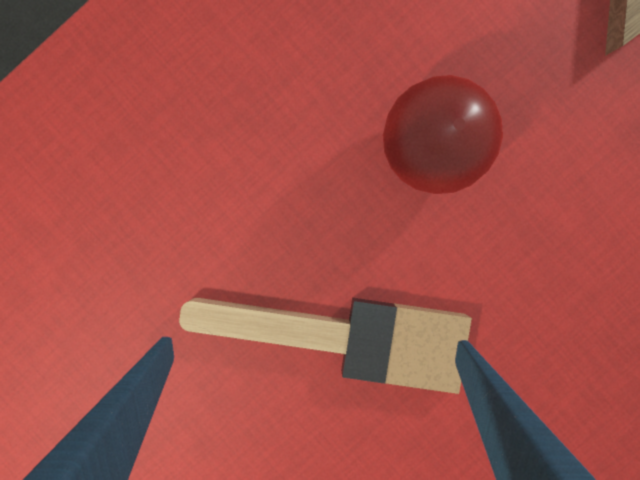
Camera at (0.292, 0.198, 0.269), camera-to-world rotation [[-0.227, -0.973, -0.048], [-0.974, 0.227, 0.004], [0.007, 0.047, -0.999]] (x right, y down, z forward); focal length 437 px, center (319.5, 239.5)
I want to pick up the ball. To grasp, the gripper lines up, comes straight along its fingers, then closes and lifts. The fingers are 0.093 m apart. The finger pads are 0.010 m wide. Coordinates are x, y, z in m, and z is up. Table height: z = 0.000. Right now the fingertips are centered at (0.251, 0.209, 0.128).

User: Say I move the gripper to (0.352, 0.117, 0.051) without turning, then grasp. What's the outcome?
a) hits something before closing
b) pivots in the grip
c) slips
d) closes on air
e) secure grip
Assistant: d

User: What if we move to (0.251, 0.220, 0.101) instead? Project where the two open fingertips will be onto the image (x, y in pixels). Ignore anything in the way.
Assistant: (167, 334) and (405, 337)

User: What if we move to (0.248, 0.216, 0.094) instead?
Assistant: (185, 334) and (414, 336)

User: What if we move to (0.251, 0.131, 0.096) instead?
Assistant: (387, 280) and (618, 283)

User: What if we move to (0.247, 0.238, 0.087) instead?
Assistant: (139, 342) and (360, 345)
